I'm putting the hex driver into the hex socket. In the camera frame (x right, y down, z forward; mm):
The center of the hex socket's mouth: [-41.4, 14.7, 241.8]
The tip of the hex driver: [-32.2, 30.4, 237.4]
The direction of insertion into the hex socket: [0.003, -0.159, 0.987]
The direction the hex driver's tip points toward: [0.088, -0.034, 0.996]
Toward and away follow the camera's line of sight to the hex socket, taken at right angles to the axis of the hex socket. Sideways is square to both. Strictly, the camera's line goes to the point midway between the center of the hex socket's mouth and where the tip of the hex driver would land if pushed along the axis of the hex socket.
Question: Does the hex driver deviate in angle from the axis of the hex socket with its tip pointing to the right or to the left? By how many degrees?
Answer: Right, 8°

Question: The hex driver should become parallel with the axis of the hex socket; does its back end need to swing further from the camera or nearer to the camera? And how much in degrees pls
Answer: Further, 3°

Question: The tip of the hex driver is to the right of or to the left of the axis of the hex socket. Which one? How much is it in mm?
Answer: Right, 16 mm

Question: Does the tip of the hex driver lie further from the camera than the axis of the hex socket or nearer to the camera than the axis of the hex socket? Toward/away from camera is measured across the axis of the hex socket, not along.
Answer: Further
